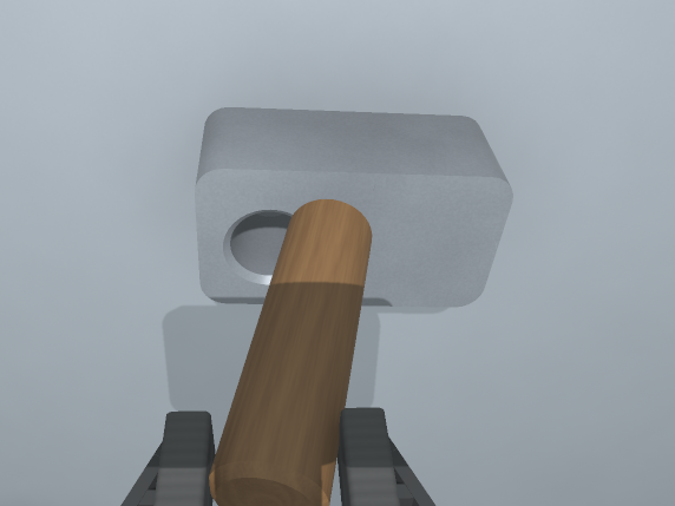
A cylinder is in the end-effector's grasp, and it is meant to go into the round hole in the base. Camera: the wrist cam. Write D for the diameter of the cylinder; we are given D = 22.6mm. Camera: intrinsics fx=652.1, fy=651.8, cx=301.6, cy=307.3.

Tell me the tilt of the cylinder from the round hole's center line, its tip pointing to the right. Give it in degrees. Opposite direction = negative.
12.4

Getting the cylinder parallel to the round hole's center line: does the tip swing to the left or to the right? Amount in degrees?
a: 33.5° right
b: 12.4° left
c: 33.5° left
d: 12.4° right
b

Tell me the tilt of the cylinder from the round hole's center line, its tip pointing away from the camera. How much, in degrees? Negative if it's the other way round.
-1.0

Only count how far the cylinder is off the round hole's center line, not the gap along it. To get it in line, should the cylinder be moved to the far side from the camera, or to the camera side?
To the far side from the camera, 11 mm.

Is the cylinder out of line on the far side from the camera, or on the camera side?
On the camera side, 11 mm.

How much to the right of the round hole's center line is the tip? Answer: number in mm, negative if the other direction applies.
17

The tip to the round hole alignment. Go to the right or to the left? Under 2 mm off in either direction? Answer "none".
left

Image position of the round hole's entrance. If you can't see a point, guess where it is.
[270, 249]

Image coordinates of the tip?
[330, 230]

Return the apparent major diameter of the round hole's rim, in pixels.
80 px

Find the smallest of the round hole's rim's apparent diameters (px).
63 px

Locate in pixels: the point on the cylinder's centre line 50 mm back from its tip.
[297, 369]

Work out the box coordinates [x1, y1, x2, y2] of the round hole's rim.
[230, 215, 309, 279]

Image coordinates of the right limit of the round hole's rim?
[309, 246]

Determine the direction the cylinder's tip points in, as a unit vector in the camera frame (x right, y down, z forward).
[0.17, -0.68, 0.71]

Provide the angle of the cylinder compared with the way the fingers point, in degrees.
12.4°

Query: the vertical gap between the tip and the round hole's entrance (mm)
7 mm

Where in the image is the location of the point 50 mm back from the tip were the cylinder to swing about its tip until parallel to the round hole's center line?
[347, 367]

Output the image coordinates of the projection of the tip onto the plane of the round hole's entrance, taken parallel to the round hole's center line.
[328, 214]
